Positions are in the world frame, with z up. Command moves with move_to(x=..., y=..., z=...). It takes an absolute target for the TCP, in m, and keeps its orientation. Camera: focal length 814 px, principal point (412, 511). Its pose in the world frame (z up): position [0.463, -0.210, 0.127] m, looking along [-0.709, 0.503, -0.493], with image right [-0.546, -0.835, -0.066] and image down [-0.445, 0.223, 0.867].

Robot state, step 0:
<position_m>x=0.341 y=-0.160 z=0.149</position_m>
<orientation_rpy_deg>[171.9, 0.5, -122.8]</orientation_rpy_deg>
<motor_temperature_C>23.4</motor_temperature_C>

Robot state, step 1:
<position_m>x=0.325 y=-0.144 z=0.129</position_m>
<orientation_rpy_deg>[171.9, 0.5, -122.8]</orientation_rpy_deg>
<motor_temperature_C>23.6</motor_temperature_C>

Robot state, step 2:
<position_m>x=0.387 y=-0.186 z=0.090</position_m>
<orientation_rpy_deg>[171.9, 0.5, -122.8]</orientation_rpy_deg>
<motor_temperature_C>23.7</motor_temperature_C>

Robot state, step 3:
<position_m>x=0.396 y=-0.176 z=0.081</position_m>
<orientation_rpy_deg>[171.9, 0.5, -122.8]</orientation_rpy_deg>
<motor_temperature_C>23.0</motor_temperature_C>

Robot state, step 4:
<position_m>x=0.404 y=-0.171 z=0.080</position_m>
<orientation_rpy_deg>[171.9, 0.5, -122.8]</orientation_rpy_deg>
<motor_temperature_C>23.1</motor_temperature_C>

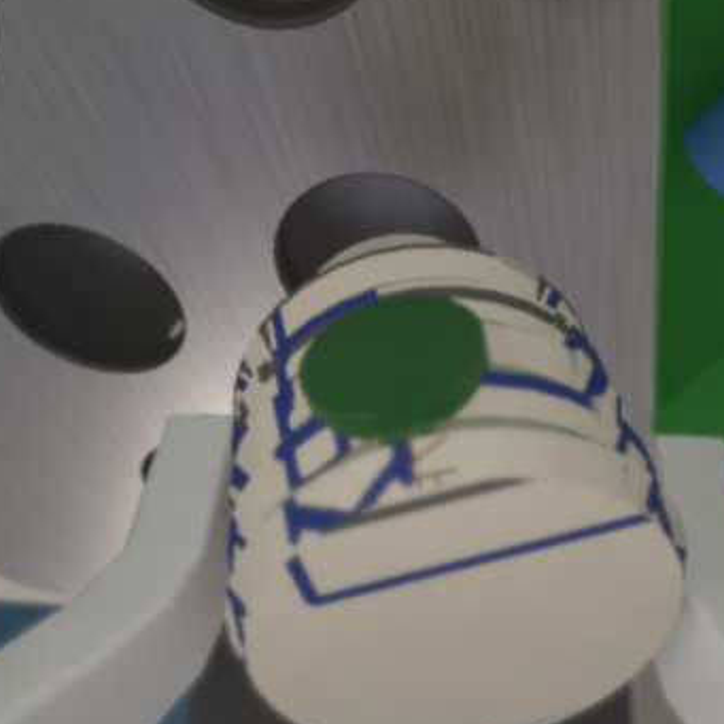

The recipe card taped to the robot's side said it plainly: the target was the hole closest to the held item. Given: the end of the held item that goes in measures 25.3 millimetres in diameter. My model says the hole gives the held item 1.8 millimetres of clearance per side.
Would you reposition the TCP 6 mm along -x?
move_to(x=0.398, y=-0.171, z=0.080)

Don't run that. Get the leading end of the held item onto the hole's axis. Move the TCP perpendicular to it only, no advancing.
move_to(x=0.400, y=-0.163, z=0.081)
